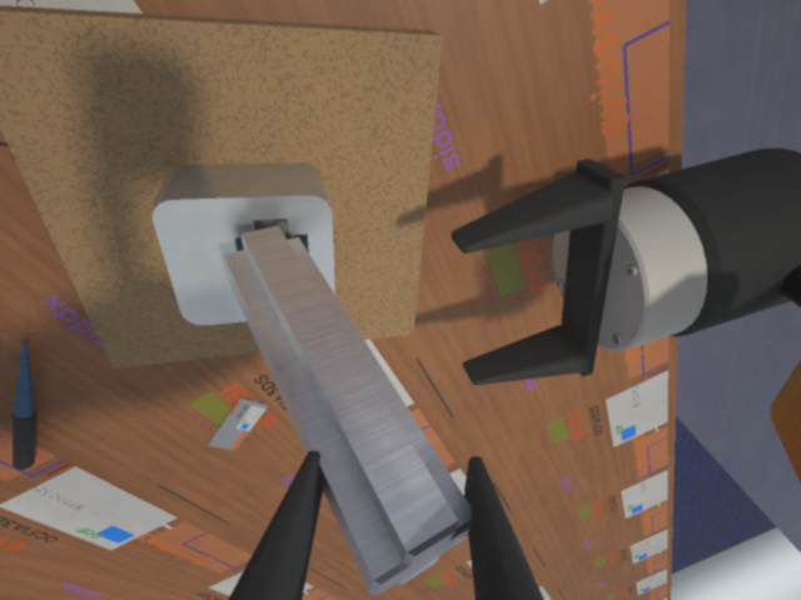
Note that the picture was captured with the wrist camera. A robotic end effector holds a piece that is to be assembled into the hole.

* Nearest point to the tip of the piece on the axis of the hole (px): x=274, y=265
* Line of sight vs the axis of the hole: 30°
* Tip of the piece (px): x=263, y=257
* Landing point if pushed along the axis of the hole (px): x=263, y=242
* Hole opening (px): x=273, y=250

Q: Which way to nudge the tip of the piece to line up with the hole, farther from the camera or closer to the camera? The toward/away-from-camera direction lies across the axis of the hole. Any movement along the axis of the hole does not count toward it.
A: Farther

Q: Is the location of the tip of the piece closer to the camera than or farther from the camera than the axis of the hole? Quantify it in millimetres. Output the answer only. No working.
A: 3.3 mm closer

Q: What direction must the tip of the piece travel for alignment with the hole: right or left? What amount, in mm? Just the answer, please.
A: 3.6 mm right

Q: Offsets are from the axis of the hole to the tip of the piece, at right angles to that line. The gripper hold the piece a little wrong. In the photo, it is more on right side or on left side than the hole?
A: Left side
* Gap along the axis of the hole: 10.8 mm
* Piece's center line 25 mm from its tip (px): x=288, y=305

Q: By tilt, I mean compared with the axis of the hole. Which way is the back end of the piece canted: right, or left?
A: It's canted right.

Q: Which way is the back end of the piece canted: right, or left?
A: It's canted right.

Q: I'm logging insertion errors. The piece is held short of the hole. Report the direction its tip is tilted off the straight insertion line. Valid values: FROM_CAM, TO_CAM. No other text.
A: TO_CAM
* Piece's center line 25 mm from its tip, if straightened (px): x=262, y=299

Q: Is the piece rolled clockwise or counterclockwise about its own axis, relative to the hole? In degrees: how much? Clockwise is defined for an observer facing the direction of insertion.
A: 0°
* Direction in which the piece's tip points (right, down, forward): [-0.51, -0.67, 0.54]
